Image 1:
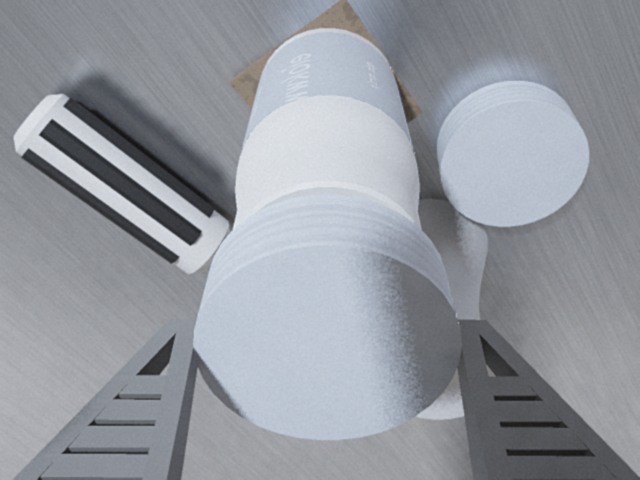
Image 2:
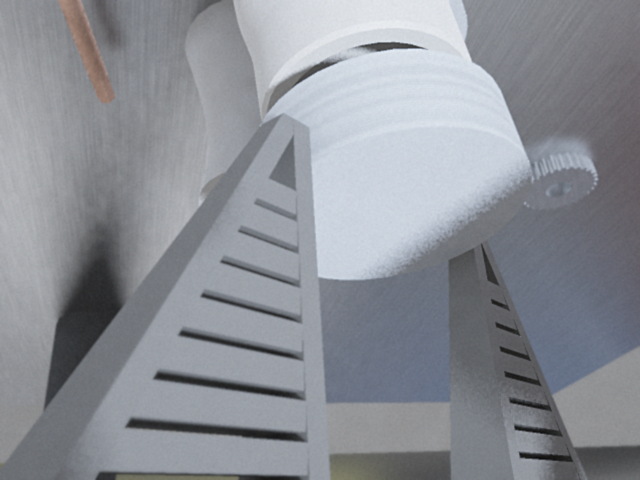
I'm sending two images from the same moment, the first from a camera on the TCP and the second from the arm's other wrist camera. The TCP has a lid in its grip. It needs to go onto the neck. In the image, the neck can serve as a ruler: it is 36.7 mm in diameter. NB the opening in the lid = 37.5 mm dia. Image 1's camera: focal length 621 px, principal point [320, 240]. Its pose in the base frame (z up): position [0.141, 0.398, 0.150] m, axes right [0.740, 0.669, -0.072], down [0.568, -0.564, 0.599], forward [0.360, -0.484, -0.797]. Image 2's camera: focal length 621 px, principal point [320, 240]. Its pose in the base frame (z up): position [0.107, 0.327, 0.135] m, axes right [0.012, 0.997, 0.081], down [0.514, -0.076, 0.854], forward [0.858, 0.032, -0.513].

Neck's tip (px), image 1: [327, 270]
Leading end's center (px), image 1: [327, 296]
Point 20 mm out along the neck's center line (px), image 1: [327, 347]
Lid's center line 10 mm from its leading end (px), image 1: [327, 336]
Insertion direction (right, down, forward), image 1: [0.01, -0.56, 0.83]
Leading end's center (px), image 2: [377, 145]
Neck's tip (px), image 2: [369, 111]
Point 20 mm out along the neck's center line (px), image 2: [394, 208]
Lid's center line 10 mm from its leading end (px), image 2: [390, 195]
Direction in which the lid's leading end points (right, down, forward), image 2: [-0.15, -0.86, 0.49]
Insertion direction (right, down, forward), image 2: [-0.16, -0.85, 0.50]
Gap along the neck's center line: 7.4 mm
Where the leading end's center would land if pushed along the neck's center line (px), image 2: [369, 111]
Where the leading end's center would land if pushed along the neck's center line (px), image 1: [327, 270]
